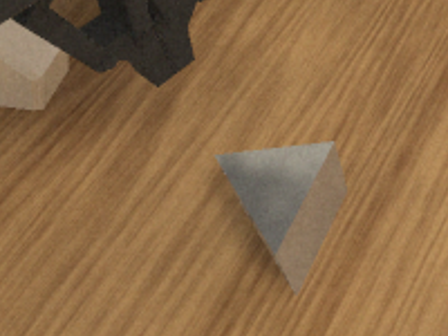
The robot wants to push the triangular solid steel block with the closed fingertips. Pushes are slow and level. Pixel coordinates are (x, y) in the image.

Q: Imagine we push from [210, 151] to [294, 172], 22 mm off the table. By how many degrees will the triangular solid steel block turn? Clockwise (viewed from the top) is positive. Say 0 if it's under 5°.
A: 17
